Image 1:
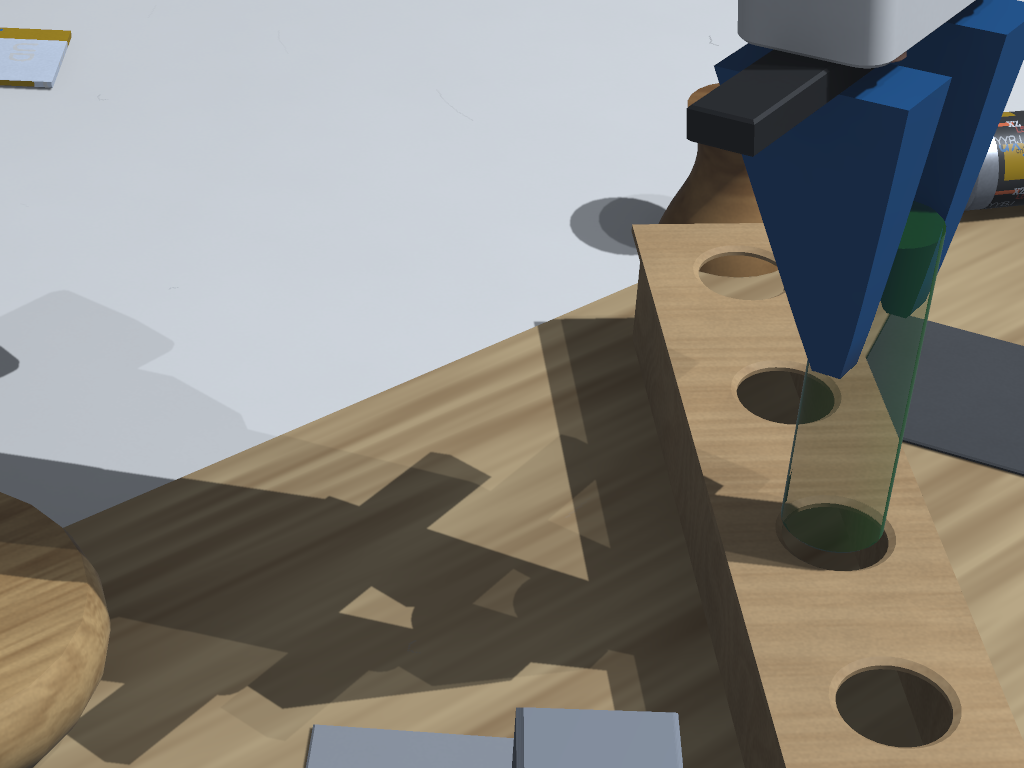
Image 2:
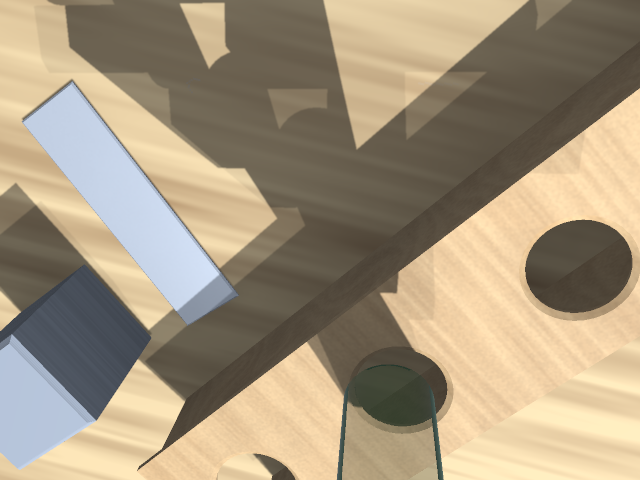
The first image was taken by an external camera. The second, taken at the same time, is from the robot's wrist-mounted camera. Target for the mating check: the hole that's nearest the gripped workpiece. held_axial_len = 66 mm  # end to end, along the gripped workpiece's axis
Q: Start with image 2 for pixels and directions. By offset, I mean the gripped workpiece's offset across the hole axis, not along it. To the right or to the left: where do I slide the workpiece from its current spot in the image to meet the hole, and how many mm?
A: To the right, 2.5 mm
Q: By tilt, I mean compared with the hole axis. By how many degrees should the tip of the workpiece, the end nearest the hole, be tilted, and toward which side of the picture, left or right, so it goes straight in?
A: 2° to the right
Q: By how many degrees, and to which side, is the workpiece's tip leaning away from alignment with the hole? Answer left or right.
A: 2 degrees, left
